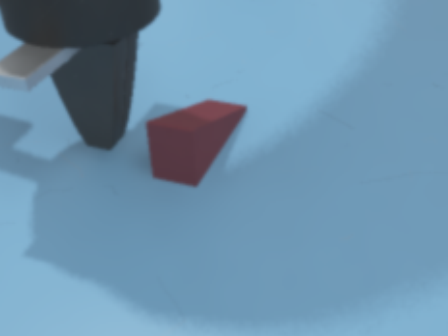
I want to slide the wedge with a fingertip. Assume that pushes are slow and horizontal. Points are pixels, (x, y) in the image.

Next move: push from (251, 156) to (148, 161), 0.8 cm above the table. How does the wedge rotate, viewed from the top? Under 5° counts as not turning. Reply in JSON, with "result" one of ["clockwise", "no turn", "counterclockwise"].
{"result": "clockwise"}
